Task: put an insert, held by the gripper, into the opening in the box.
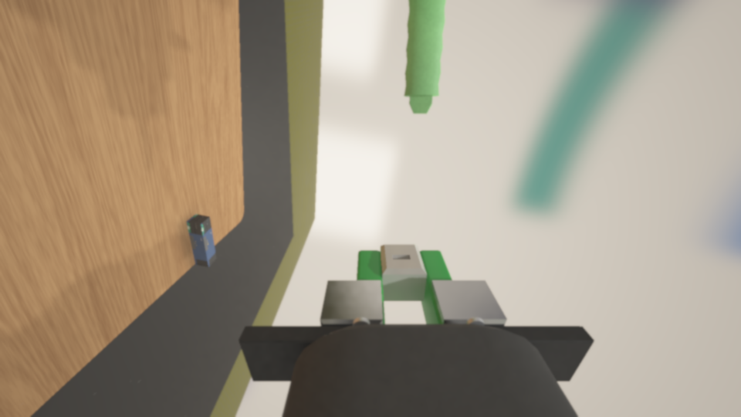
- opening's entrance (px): (401, 257)
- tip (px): (420, 113)
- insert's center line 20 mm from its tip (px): (424, 46)
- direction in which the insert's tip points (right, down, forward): [-0.01, 0.96, 0.28]
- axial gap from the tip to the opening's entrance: 60.1 mm
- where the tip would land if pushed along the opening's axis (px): (408, 261)
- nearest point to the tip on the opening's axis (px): (410, 113)
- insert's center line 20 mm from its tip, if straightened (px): (425, 44)
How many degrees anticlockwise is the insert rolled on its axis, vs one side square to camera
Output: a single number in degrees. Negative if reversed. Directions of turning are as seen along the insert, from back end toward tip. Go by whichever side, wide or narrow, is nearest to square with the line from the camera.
-2
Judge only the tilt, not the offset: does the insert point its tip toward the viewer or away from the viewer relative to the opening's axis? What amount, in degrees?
8 degrees toward
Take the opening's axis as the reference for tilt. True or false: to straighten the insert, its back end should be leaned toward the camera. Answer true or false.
true
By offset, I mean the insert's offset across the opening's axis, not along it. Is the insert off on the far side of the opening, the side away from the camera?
No
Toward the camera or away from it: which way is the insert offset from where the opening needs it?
Toward
